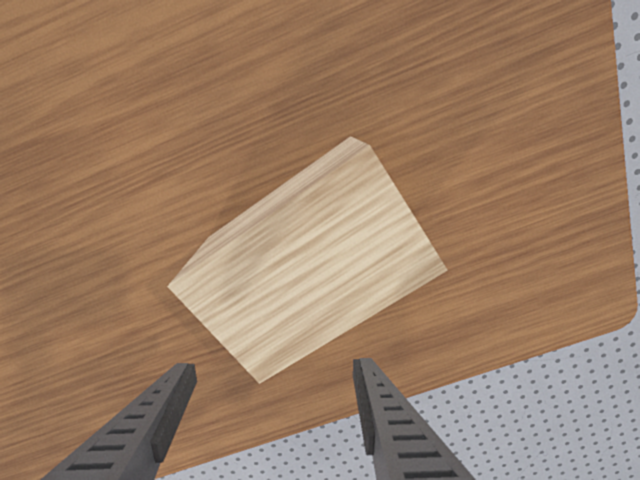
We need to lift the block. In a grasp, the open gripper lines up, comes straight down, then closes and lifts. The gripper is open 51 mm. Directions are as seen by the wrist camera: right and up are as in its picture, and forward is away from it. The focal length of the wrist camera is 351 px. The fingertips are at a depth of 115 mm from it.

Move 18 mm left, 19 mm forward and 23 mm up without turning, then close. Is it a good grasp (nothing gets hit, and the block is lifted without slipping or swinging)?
No.
